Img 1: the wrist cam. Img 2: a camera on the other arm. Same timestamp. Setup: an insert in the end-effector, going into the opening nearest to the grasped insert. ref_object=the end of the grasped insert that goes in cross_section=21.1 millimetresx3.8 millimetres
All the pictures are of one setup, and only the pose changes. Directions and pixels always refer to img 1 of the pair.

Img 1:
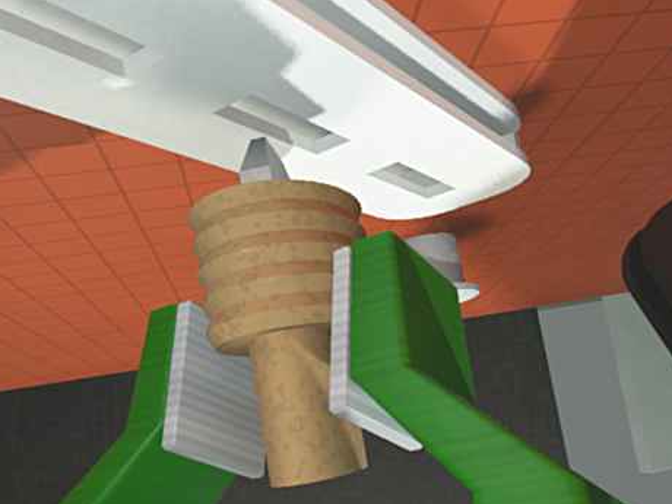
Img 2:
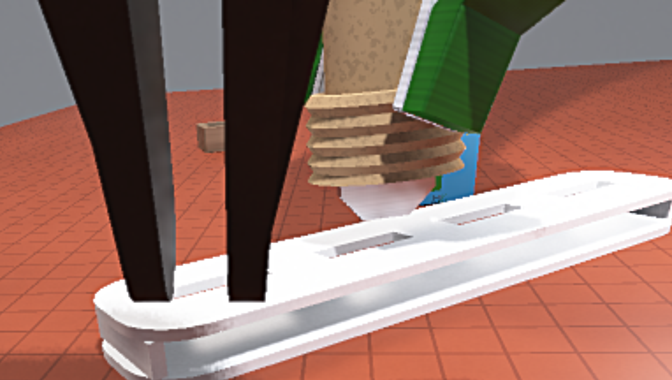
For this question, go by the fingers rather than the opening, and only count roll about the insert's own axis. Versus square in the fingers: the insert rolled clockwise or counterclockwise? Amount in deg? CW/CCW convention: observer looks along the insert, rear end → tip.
Clockwise, 25°

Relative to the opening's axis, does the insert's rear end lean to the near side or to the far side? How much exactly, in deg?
Far side, 2°

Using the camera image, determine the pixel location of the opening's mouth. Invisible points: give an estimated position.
(287, 127)

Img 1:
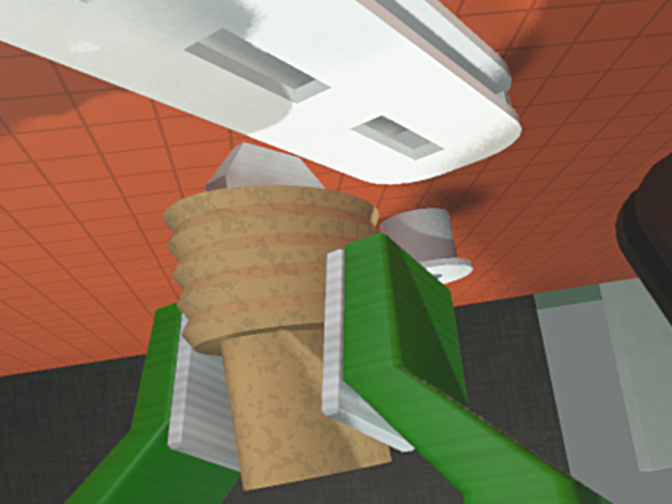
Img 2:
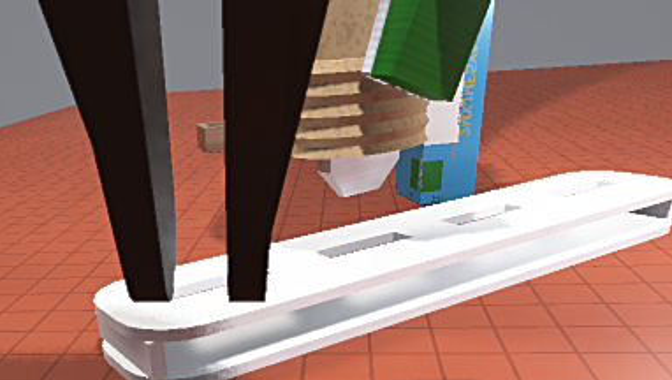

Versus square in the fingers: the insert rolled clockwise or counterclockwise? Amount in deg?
Counterclockwise, 6°

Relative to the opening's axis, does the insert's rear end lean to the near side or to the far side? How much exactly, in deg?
0°

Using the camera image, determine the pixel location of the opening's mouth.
(263, 70)

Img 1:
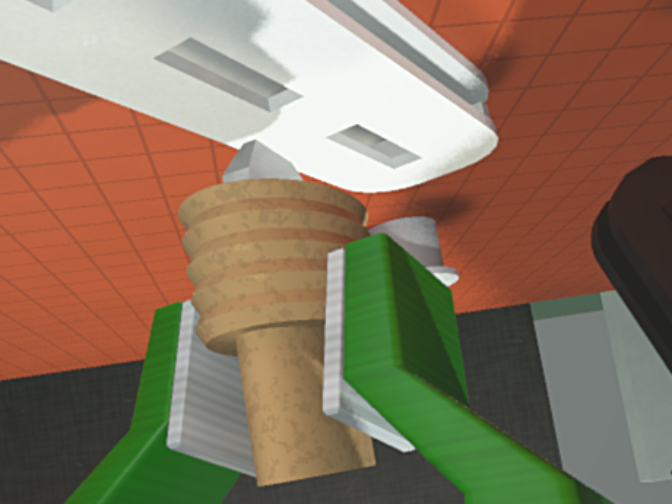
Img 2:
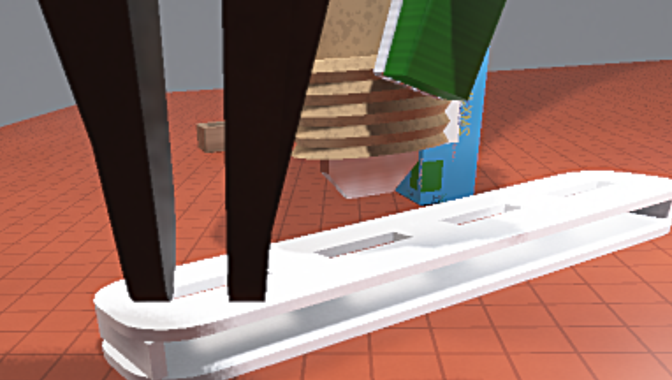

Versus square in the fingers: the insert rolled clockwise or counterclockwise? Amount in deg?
Clockwise, 11°

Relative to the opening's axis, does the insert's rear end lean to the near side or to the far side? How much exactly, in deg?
0°

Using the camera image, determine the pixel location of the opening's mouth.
(234, 79)

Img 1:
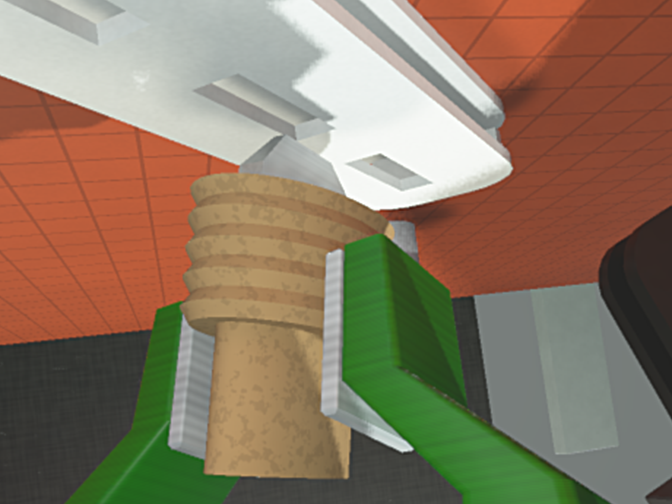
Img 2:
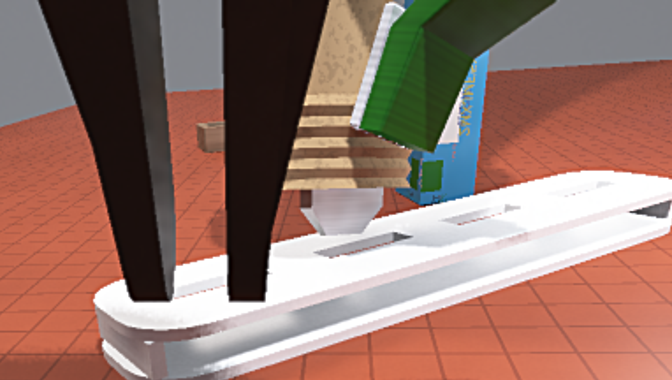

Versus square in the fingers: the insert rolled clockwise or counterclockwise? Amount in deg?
Clockwise, 1°

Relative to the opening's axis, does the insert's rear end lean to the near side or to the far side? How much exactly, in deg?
Near side, 3°

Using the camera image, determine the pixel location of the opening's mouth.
(270, 111)

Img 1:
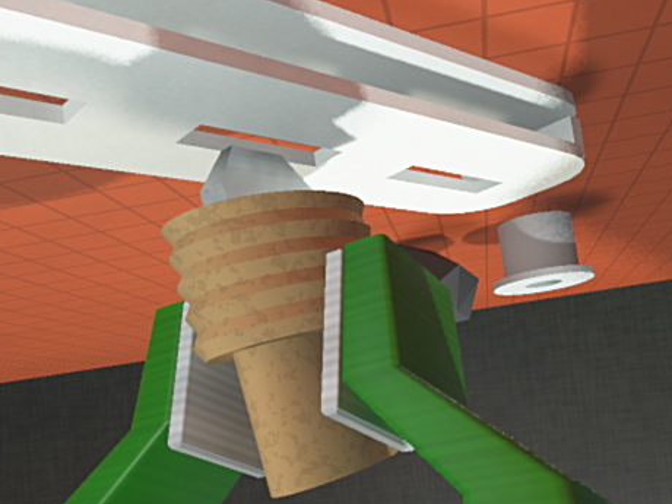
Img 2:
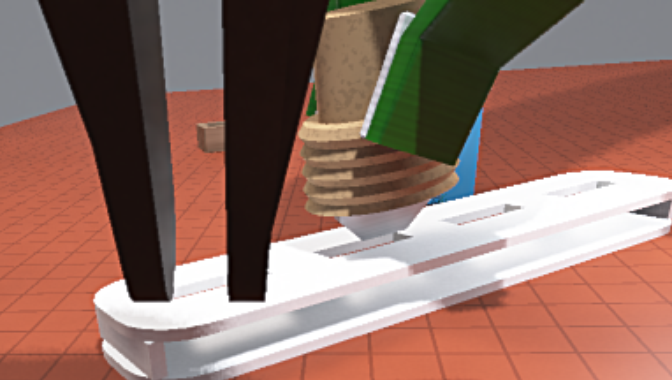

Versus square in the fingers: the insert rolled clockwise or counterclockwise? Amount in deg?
0°

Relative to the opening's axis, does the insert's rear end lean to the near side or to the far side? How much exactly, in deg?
Far side, 2°

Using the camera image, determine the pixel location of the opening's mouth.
(264, 147)
